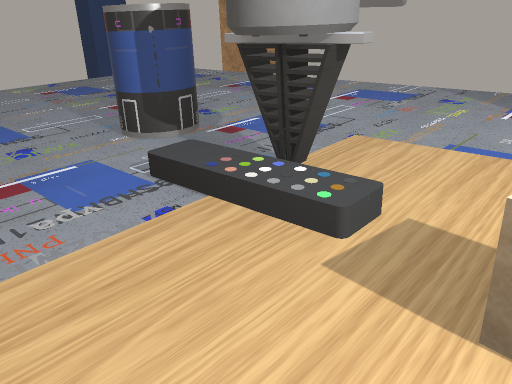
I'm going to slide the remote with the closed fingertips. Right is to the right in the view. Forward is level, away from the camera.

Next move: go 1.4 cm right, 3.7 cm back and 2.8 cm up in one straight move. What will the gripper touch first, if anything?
Nothing
